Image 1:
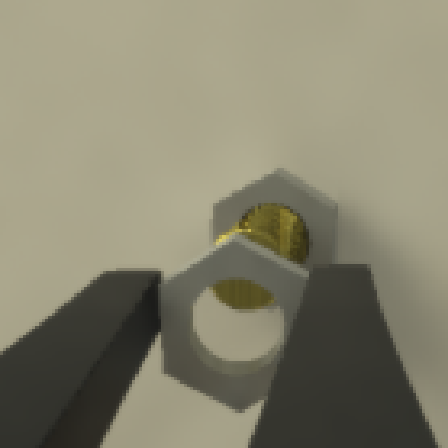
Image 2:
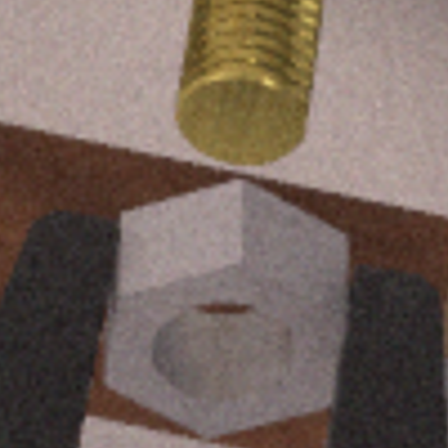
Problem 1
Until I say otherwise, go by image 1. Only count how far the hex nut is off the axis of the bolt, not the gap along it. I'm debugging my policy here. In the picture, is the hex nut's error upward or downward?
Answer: Downward

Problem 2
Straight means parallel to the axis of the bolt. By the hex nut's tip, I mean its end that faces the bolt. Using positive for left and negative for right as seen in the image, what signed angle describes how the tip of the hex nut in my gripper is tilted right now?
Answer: 6°
